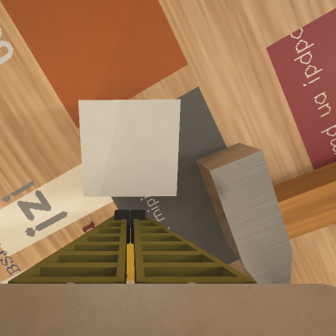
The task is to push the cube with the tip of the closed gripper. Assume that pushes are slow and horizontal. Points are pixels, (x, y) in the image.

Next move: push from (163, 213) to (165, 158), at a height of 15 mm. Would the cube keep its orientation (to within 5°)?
No.
